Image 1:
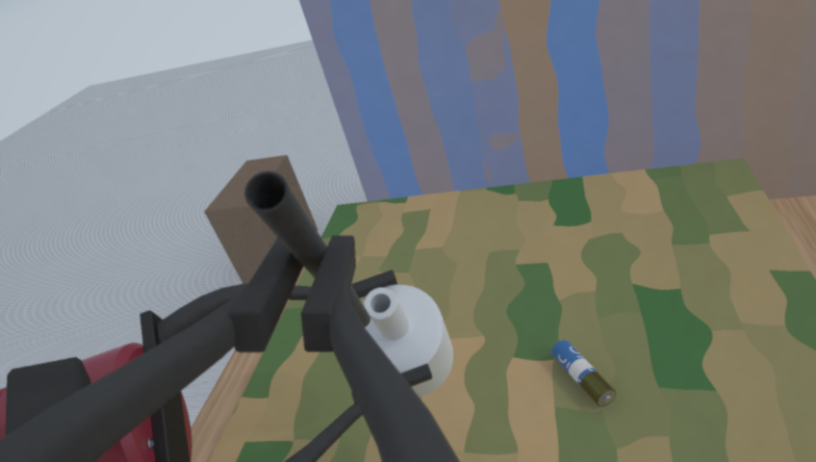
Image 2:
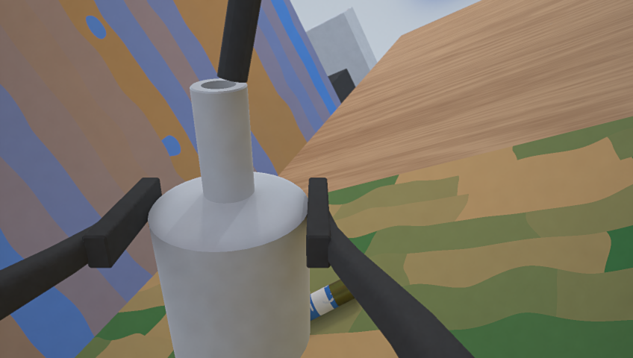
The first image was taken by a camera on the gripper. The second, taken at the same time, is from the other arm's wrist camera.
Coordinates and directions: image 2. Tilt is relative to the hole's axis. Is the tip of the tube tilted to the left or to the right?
The tip is tilted to the left.
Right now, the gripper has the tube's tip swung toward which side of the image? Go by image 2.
Left
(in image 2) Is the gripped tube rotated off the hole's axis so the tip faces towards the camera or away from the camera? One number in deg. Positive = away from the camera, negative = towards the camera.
-1
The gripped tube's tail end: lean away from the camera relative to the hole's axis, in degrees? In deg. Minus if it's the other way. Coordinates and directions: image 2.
1
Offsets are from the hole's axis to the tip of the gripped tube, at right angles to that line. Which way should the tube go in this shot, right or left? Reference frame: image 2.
It should go left.
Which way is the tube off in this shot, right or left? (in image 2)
It's off to the right.
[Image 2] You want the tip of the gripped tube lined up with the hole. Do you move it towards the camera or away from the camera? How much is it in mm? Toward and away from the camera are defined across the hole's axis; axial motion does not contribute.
Away, 10.1 mm
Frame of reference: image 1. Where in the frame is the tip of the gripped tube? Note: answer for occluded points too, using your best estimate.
[362, 319]
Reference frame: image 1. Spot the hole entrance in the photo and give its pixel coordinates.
[380, 303]
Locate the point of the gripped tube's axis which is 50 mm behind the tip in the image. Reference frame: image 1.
[347, 298]
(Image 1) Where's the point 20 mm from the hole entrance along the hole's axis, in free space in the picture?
[369, 285]
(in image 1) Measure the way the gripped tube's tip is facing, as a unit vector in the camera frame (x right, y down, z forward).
[0.03, 0.29, 0.96]
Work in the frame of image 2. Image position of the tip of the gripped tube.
[232, 78]
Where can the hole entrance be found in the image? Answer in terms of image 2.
[218, 84]
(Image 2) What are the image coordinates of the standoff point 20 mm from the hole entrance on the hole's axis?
[210, 1]
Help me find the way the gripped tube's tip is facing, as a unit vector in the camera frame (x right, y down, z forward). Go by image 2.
[-0.23, 0.90, 0.37]
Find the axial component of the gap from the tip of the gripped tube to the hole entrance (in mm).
3.7 mm
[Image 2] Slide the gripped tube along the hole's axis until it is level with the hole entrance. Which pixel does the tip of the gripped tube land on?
[233, 94]
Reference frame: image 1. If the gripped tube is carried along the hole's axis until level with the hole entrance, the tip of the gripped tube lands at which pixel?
[364, 322]
